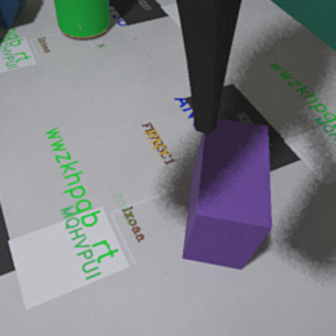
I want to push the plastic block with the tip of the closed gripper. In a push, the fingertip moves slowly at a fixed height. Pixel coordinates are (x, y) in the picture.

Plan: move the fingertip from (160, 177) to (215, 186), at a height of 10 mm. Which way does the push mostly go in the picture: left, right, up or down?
right

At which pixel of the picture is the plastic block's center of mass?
(224, 193)

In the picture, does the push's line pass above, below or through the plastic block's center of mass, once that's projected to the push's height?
Above it

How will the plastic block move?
It slides, and turns clockwise by about 25° (seen from above).
